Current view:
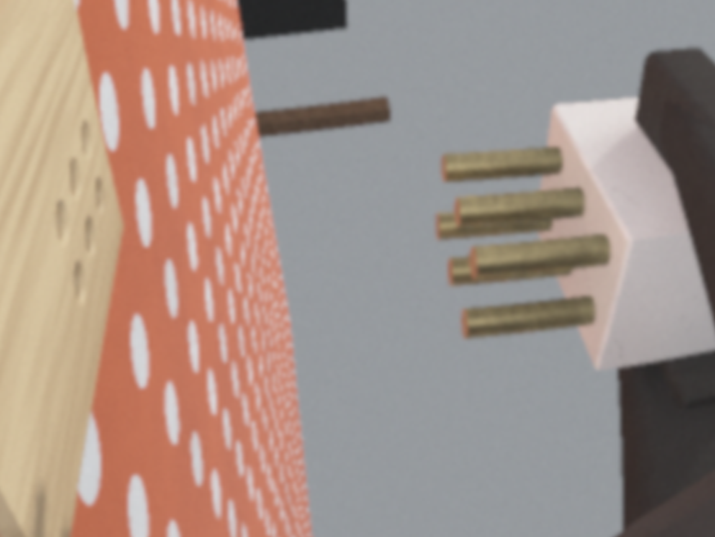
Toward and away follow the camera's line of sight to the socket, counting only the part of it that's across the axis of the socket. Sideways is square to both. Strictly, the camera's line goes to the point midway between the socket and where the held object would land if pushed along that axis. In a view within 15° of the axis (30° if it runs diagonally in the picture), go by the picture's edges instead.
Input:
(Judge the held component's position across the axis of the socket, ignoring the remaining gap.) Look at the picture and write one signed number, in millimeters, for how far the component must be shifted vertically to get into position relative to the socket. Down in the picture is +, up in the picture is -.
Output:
-7.7 mm
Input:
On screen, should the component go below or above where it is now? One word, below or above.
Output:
above
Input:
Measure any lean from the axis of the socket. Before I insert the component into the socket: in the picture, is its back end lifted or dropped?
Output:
Dropped
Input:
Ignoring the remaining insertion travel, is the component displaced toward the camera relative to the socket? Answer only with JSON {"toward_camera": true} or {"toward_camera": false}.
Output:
{"toward_camera": true}
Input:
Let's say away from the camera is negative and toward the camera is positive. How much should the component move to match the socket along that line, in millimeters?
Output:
-4.9 mm
